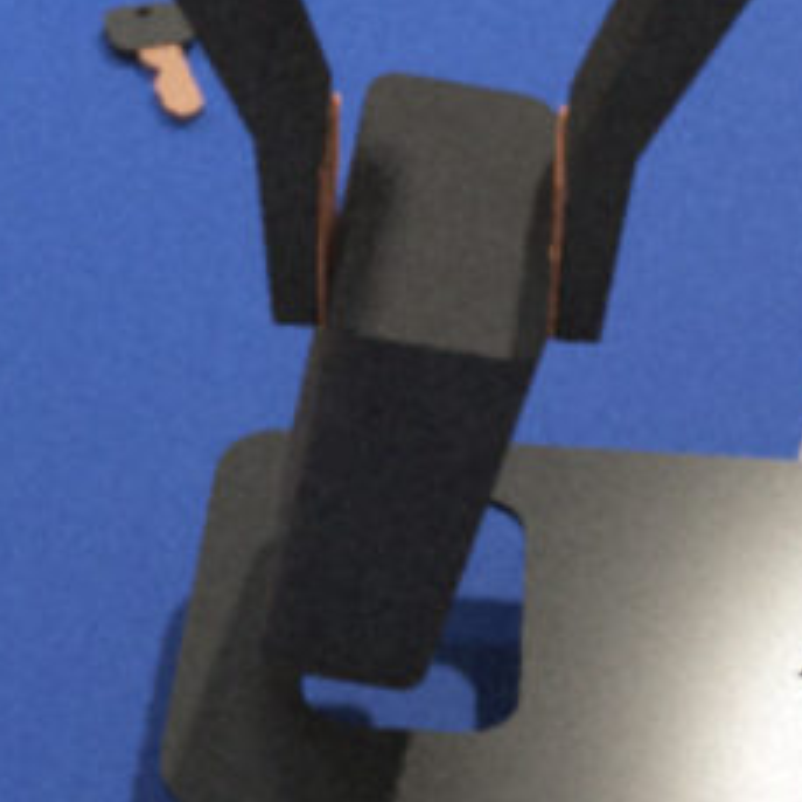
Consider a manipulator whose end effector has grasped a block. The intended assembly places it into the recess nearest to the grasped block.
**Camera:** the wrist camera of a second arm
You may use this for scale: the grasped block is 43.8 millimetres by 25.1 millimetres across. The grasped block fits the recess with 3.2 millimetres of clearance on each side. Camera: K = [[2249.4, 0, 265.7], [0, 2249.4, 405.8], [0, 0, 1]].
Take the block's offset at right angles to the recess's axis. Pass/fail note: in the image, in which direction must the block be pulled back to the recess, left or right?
Right
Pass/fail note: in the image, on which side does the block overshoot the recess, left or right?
Left
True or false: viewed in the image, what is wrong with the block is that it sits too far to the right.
False
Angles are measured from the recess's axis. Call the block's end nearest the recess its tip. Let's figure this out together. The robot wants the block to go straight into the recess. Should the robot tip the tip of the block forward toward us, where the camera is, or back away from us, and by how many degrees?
Forward toward us, 13.5 degrees.
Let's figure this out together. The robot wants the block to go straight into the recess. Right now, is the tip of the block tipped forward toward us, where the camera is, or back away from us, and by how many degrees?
Back away from us, 13.5 degrees.
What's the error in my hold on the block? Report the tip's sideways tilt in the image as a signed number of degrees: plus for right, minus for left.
-8.3°
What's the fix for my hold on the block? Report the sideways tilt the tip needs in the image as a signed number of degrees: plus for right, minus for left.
8.3°
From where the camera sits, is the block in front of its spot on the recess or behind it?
behind
